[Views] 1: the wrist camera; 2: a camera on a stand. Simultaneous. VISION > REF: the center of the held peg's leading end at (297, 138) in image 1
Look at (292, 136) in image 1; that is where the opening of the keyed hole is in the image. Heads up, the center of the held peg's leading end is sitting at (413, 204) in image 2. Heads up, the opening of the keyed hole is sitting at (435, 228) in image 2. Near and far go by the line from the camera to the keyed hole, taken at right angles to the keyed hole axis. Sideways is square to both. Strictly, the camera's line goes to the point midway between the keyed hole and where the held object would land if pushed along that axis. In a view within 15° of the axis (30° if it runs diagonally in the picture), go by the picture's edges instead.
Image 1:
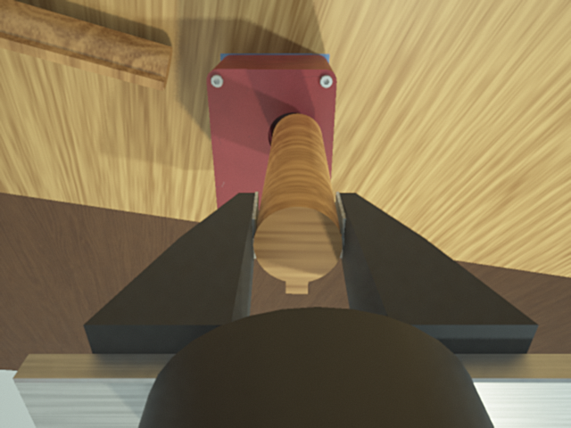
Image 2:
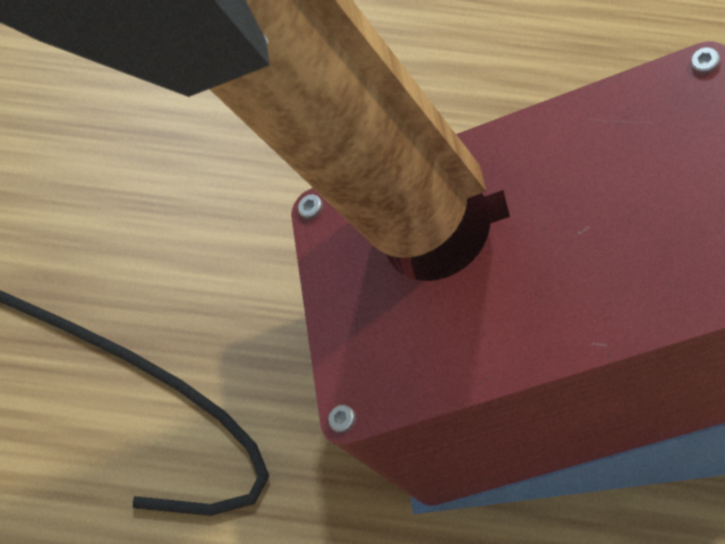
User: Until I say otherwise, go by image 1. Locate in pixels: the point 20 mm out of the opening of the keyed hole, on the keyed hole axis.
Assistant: (292, 149)
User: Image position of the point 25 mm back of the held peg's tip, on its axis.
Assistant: (297, 154)
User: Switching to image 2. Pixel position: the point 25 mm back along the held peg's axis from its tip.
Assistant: (365, 152)
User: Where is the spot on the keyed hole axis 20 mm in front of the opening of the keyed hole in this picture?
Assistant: (402, 187)
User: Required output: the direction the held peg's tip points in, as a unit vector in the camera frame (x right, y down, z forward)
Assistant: [0.42, 0.38, 0.82]
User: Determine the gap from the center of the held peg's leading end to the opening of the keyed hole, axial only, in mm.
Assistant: 8.1
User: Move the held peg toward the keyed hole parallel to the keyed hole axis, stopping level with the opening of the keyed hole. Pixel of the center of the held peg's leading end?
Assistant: (426, 220)
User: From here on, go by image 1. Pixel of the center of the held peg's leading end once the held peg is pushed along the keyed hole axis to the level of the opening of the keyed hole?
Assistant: (297, 133)
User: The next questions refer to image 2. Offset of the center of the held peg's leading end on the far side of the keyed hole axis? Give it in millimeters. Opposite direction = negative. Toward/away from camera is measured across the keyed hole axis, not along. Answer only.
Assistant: 3.1
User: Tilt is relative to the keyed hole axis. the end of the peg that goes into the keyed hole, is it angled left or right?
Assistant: right
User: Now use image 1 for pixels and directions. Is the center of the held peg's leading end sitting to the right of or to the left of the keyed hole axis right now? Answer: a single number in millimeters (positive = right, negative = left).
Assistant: 2.7
